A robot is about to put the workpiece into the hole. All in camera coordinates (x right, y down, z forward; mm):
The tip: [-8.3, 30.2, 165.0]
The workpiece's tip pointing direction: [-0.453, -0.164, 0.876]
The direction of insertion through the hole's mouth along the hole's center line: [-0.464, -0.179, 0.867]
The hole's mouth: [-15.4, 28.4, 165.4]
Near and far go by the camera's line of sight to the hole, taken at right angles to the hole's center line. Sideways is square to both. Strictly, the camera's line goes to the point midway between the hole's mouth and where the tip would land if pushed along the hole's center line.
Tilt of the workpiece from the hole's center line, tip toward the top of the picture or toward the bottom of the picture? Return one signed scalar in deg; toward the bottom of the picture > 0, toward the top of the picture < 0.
0
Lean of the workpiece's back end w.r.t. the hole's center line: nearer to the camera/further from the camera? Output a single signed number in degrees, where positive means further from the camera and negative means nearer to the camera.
-1
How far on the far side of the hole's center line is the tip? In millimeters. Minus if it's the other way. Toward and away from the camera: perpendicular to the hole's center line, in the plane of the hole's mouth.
5
